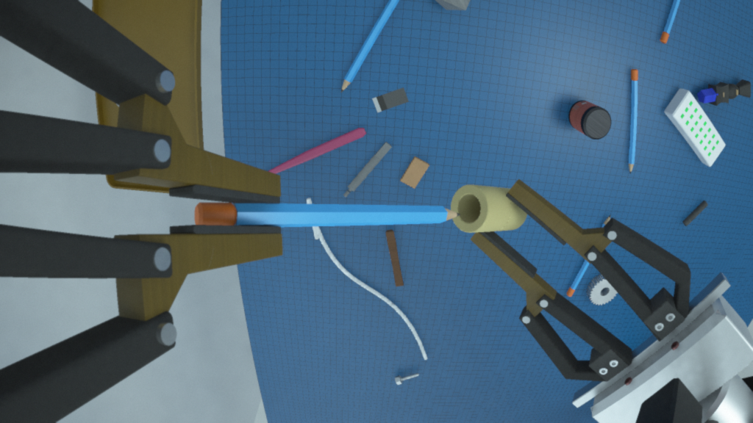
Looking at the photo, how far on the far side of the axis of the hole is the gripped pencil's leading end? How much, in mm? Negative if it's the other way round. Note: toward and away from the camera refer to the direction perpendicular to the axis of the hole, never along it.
-3
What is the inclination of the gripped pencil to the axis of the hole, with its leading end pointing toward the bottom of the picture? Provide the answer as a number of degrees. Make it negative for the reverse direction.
0
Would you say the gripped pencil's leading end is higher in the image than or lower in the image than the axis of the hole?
lower
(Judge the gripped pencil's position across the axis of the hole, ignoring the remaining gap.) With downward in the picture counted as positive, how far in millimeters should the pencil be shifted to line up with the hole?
-3 mm
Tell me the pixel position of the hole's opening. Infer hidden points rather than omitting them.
[468, 208]
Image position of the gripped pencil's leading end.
[459, 214]
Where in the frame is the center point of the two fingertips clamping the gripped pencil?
[269, 215]
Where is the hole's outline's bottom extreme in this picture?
[468, 223]
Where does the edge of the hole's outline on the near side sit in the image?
[480, 208]
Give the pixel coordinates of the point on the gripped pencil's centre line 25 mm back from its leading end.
[422, 214]
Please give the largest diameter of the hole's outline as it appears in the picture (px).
29 px
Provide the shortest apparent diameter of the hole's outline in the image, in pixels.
23 px
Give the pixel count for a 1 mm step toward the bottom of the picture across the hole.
2.0
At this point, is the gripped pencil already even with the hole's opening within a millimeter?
no
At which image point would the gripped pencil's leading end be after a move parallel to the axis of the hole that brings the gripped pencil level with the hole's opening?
[473, 214]
